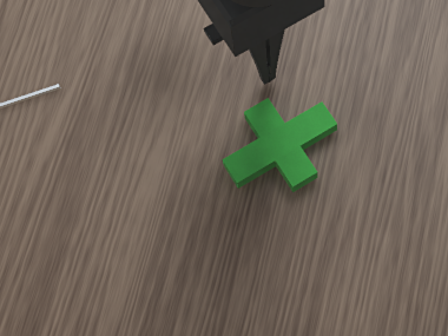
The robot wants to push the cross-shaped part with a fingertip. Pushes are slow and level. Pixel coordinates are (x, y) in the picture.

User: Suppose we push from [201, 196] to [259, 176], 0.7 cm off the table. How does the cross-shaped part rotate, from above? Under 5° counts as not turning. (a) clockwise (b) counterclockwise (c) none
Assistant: b
